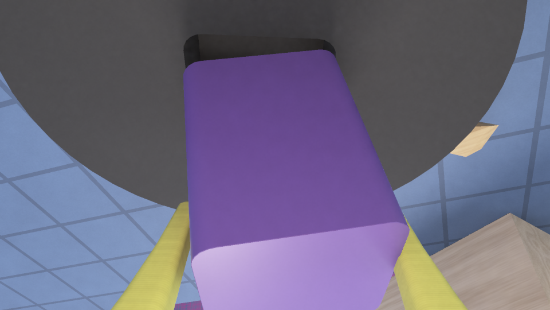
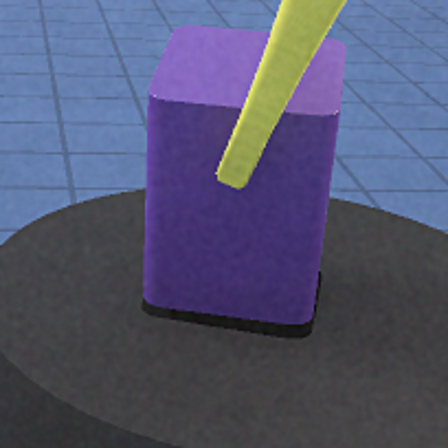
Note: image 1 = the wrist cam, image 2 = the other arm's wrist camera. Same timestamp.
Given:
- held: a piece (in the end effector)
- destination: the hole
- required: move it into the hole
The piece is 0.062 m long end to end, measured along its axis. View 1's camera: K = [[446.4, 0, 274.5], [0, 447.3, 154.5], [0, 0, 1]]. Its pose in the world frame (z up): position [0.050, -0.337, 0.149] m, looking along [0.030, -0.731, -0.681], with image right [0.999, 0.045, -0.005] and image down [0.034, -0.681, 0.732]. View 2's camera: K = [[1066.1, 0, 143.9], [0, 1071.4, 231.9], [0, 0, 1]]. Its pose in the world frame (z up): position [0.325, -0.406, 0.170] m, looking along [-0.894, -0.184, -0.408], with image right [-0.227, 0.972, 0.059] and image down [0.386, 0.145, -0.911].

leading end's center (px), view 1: (262, 114)
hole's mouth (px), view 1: (258, 97)
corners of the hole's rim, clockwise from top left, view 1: (181, 33), (338, 39), (320, 148), (194, 143)
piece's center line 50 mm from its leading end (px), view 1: (290, 244)
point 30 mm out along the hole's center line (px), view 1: (256, 162)
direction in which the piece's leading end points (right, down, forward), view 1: [-0.16, -0.73, 0.67]
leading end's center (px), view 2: (235, 266)
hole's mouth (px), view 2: (235, 289)
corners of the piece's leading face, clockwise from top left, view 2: (168, 214), (321, 232), (311, 327), (139, 304)
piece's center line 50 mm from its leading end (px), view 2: (247, 109)
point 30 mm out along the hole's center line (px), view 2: (245, 193)
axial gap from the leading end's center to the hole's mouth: 7.8 mm
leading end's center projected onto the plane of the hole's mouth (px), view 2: (232, 291)
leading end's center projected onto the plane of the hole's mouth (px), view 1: (262, 98)
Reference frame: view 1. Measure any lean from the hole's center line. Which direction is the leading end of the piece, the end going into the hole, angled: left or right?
left
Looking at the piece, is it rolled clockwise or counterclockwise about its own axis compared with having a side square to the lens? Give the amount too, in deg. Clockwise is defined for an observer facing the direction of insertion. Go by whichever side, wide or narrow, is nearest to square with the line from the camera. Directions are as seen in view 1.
clockwise, 7.9°
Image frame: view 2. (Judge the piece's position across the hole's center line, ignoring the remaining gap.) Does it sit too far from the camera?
No.
